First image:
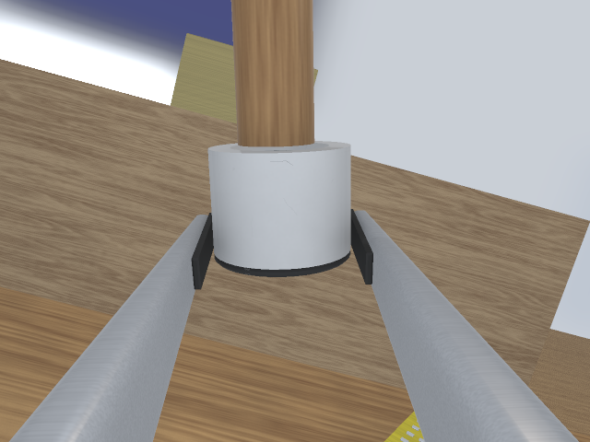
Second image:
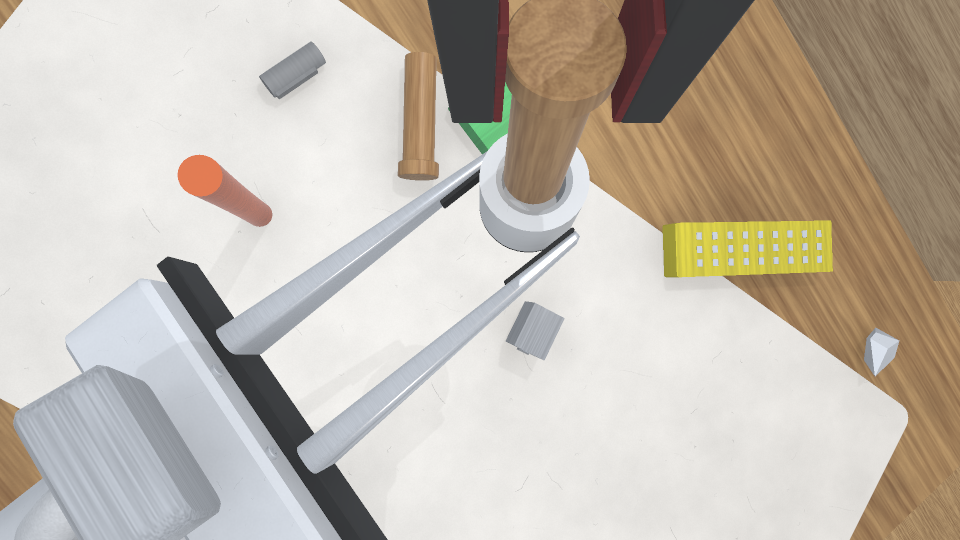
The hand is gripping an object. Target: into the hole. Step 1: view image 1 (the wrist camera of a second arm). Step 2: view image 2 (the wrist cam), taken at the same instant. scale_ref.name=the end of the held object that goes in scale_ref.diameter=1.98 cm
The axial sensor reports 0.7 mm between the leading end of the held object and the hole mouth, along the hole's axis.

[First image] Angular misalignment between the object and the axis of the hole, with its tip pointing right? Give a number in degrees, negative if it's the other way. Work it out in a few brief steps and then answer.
Tip at (276, 143)
30 mm back along its center line: (272, 20)
If it were straight, that would be at (272, 20)
The difference has a component of 0.0 px left
At about 4.08 px/mm, that's 0.0 / 4.08 = 0.0 mm
Its tail end leans asin(0.0 / 30) = 0° that way
=> 0

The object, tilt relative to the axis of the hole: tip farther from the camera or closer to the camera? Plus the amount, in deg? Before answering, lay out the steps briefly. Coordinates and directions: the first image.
If it were straight, the object would be seen about 86° from end-on
It's seen about 86° from end-on
Its tail end leans 86 - 86 = 0°
=> 0°

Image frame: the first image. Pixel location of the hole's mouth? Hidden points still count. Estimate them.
(279, 146)

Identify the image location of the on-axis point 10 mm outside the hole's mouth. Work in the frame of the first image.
(278, 106)

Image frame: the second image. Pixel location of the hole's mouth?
(534, 178)

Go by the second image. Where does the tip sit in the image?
(533, 175)

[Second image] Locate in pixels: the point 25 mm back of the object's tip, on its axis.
(540, 144)

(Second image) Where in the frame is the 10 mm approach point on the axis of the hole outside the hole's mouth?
(537, 167)

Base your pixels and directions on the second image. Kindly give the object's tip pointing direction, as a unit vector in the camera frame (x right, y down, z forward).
[0.00, 0.21, 0.98]

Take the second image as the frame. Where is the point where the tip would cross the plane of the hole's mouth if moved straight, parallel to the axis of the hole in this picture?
(533, 176)

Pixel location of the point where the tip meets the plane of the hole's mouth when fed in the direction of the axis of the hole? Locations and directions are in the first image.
(276, 146)

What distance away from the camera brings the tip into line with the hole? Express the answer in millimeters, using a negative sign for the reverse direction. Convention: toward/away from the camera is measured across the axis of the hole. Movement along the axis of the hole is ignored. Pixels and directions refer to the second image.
-0.6
